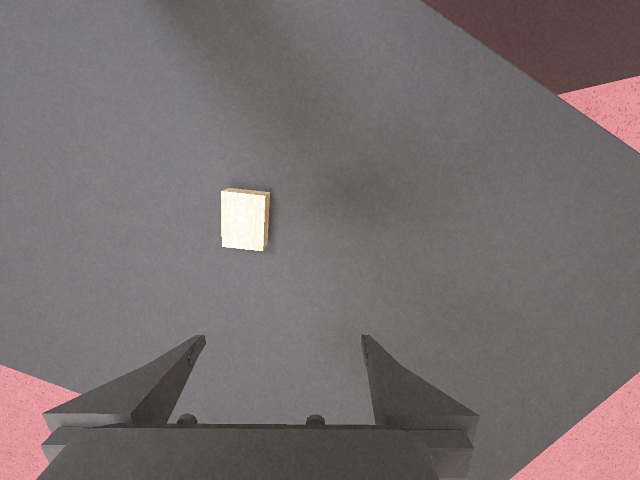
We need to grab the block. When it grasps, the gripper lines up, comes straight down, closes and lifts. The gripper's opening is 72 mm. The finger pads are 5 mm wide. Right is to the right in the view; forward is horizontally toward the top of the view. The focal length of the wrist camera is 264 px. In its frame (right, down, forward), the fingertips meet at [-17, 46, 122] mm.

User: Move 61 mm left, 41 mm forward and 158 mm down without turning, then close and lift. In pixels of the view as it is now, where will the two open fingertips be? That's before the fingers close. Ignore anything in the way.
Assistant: [205, 194] and [278, 194]

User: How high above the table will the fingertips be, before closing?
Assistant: 6 mm

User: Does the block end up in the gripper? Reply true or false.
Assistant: true

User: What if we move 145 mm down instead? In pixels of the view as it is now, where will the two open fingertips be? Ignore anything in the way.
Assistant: [268, 238] and [341, 238]

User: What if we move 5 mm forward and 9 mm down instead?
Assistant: [212, 317] and [359, 317]

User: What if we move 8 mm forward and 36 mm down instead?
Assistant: [230, 285] and [353, 284]

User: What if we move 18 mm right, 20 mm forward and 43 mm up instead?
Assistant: [194, 385] and [450, 386]

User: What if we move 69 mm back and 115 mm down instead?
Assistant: [266, 317] and [341, 317]

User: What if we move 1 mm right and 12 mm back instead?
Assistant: [210, 360] and [361, 360]

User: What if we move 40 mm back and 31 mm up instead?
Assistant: [186, 473] and [366, 475]
